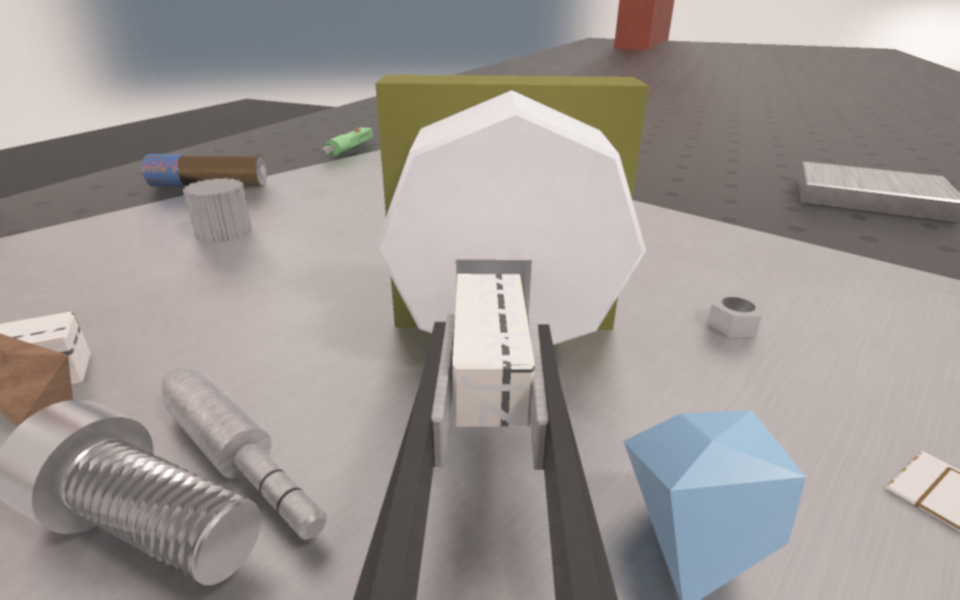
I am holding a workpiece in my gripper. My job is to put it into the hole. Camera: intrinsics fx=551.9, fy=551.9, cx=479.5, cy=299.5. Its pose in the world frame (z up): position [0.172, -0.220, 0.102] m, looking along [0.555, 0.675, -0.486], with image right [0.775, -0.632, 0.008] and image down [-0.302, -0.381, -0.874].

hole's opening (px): (493, 293)
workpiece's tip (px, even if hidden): (488, 300)
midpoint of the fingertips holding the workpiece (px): (491, 335)
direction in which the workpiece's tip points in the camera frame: [-0.01, -0.49, 0.87]
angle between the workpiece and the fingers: 2°
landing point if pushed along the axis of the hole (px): (488, 285)
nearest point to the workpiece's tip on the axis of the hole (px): (493, 308)
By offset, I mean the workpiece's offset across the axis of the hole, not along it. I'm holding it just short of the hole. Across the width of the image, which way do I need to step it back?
To the right.
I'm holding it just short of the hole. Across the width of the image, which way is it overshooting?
To the left.
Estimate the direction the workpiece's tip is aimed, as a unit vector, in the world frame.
[0.62, 0.78, 0.00]
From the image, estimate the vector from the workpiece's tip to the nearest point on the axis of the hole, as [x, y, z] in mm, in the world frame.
[1.1, -0.9, -2.6]
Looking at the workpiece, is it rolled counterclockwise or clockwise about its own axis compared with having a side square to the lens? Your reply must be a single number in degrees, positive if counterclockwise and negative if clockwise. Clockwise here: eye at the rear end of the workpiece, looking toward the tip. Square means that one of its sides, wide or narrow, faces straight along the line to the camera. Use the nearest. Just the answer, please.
-4
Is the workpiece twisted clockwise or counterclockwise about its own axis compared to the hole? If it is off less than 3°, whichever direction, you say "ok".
ok
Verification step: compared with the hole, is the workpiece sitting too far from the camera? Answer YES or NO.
NO
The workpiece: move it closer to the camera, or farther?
Farther
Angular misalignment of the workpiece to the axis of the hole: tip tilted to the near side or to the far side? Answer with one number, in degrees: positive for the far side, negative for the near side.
0
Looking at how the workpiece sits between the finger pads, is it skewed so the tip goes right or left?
left
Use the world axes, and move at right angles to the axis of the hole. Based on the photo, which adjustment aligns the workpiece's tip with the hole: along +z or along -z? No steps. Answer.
-z
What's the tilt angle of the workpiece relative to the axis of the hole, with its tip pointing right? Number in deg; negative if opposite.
-1
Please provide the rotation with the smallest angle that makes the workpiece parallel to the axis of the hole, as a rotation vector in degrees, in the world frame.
[0, 0, -1]
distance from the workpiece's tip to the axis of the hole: 3 mm
